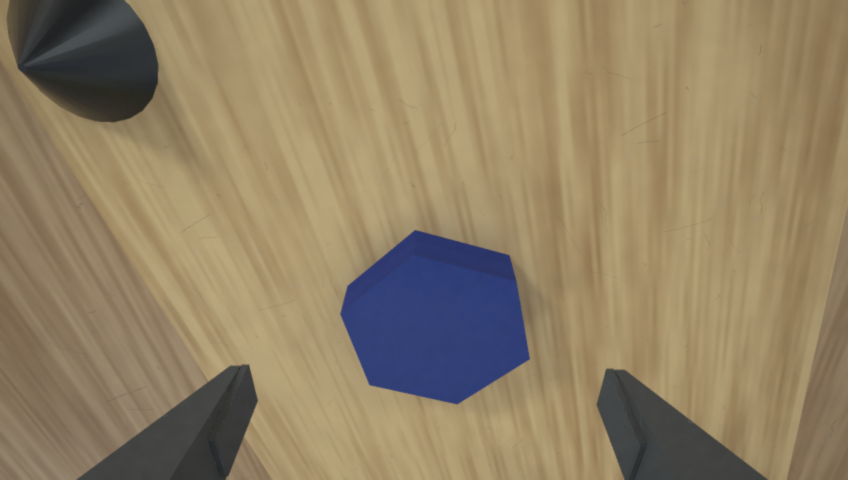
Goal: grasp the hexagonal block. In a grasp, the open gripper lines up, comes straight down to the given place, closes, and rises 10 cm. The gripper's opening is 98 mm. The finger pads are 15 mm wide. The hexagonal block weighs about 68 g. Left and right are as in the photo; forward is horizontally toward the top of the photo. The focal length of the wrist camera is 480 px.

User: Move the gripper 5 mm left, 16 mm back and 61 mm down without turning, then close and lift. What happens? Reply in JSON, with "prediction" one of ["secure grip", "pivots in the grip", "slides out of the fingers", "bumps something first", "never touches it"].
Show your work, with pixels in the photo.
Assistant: Open fingertips: (295, 297) and (534, 300)
Their height above the table: 6 mm
Way in: clear.
The fingers overlap it by 12 mm from their tips.
Width at the pads: 72 mm
Once gripped, the pads press on it about 5° from head-on.
Weight: about 68 g
Center of mass: (437, 322), 10 mm horizontally from the middle of where it's gripped
The pads can hold that.
Answer: {"prediction": "secure grip"}
